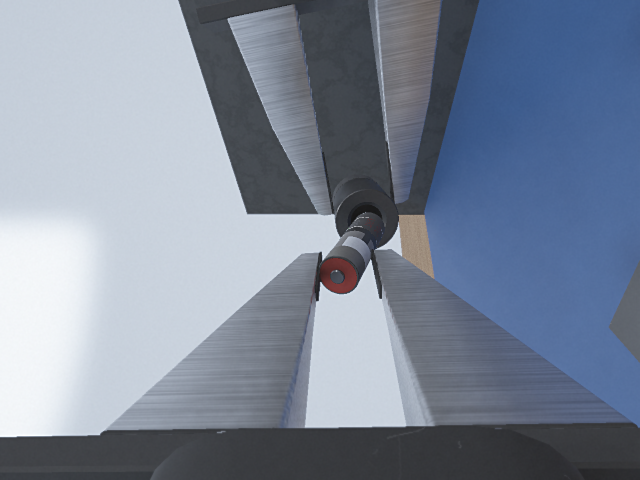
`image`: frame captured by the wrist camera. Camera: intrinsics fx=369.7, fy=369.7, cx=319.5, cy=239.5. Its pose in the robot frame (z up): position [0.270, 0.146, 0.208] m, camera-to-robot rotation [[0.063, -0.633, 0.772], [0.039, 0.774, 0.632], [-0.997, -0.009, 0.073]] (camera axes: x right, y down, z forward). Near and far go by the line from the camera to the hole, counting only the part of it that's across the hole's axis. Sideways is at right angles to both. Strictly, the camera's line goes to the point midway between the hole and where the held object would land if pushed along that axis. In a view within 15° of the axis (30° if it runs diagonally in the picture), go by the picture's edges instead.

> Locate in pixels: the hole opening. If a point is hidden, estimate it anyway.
[367, 220]
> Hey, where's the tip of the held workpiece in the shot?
[369, 227]
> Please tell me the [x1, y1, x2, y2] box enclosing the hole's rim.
[351, 205, 382, 236]
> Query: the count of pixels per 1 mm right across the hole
2.2
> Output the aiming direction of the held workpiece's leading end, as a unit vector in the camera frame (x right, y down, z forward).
[0.32, -0.35, 0.88]
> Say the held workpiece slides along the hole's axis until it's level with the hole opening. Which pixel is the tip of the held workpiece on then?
[367, 223]
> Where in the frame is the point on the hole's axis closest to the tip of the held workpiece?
[368, 224]
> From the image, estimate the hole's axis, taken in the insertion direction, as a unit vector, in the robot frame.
[0.93, 0.37, 0.06]
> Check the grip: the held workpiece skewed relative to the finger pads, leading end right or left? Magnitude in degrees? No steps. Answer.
right, 16°
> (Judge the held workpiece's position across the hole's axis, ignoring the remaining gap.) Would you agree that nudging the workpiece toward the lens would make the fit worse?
No
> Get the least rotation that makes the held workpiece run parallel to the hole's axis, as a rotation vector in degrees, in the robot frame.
[7, -17, 4]
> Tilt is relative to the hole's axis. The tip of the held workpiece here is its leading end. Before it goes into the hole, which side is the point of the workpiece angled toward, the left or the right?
It's angled toward the right.
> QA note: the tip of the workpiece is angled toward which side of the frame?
Right
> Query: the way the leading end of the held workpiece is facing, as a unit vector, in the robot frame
[0.92, 0.30, -0.26]
